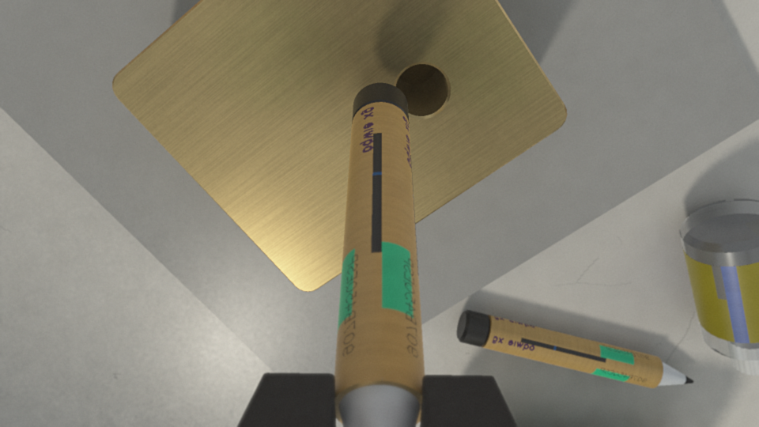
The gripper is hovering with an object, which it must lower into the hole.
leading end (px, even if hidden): [380, 105]
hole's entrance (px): [421, 91]
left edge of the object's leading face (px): [357, 105]
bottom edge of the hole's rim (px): [421, 116]
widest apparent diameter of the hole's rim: 53 px
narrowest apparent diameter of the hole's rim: 52 px
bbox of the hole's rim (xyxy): [395, 64, 448, 116]
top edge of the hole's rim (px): [422, 64]
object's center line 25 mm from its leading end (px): [380, 171]
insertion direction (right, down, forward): [0.01, -0.42, 0.91]
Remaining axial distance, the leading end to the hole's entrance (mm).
Hard to tell when looking along the axis: roughly 7 to 23 mm. A look from the side would help.
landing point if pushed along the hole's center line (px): [380, 91]
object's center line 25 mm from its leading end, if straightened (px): [379, 140]
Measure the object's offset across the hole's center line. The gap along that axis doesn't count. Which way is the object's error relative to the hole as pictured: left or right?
Left
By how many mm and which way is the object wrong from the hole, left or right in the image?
9.8 mm left
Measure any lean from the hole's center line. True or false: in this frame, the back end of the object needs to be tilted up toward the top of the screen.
True
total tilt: 15°
